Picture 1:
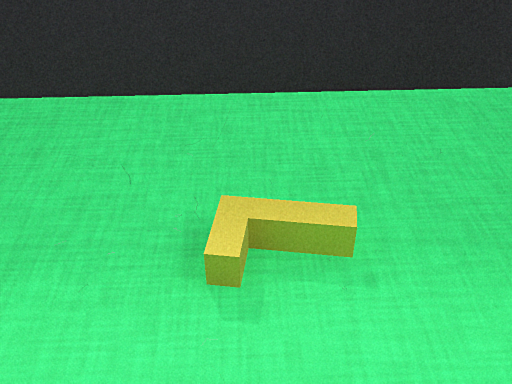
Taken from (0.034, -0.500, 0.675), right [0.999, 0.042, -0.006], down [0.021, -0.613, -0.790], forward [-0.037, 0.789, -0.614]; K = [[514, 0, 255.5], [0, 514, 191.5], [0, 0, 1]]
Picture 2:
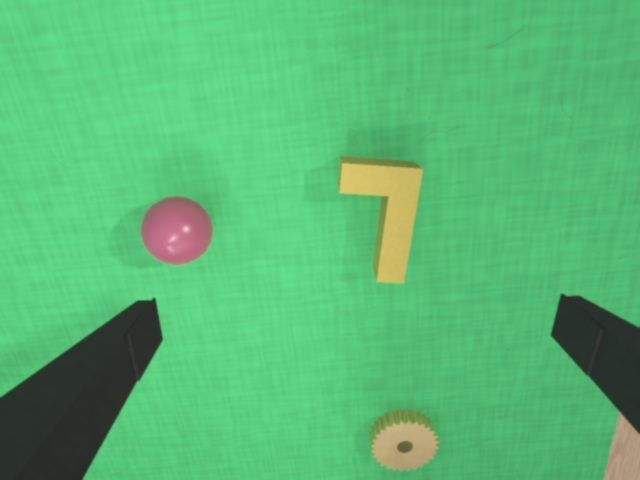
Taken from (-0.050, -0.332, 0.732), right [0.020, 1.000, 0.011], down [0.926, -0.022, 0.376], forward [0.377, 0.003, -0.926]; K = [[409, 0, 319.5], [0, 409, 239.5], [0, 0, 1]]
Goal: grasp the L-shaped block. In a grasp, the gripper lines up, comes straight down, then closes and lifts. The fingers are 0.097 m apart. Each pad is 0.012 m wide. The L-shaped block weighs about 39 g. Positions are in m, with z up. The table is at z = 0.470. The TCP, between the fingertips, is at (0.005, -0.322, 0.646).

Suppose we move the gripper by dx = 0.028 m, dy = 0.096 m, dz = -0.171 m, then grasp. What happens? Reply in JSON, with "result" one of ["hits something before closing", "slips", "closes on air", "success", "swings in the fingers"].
{"result": "hits something before closing"}

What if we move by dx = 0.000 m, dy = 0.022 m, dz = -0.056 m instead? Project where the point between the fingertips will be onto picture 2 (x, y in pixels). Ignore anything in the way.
(401, 232)

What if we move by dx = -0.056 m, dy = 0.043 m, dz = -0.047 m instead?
(489, 67)

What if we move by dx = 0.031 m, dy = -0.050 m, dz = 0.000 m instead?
(172, 418)

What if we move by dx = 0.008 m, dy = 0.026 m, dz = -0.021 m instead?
(436, 299)
